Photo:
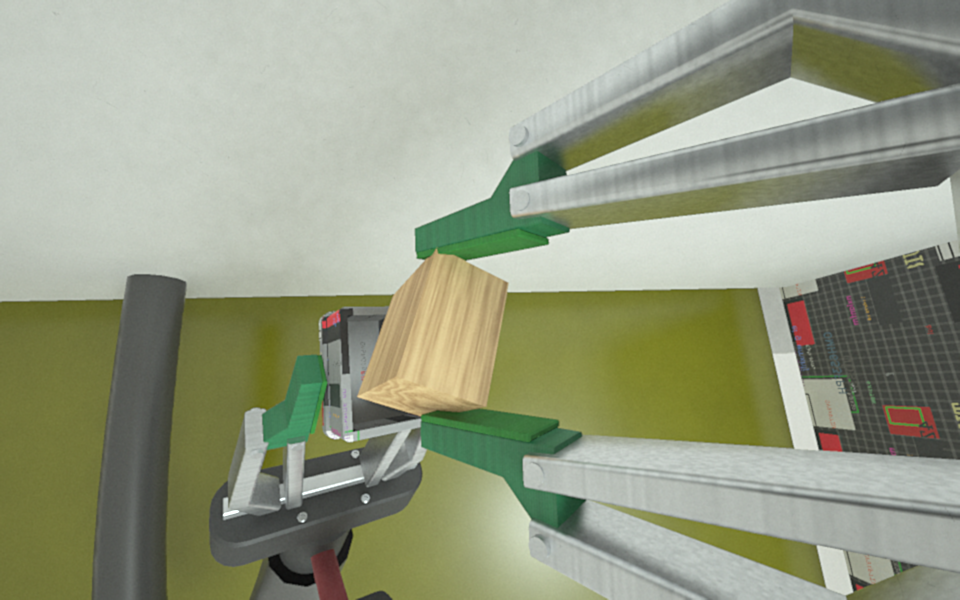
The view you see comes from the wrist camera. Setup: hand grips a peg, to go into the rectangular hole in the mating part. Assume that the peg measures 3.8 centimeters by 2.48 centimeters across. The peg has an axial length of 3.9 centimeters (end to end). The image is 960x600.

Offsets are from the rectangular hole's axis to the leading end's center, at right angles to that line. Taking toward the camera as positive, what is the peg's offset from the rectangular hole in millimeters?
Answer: -1.9 mm
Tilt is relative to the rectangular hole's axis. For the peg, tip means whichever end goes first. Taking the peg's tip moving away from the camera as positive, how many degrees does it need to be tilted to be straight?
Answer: -2°
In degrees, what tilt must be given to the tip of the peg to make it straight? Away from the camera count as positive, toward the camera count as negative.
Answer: -2°
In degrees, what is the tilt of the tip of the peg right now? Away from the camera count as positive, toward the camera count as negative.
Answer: +2°
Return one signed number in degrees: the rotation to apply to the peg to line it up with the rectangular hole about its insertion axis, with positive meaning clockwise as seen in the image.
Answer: -25
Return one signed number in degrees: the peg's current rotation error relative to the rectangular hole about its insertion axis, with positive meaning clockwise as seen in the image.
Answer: 25
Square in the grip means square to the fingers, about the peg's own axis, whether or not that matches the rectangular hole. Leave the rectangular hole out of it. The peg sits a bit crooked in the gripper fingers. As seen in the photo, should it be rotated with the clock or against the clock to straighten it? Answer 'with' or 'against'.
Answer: against
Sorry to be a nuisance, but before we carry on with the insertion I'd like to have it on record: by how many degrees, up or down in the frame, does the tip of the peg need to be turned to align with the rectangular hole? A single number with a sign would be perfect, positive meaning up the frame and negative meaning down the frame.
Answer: +9°
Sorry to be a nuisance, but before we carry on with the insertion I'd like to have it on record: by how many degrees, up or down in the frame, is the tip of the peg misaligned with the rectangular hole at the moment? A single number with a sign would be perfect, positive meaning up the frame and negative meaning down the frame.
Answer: -9°
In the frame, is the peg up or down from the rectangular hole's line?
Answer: It's up from the line in the frame.
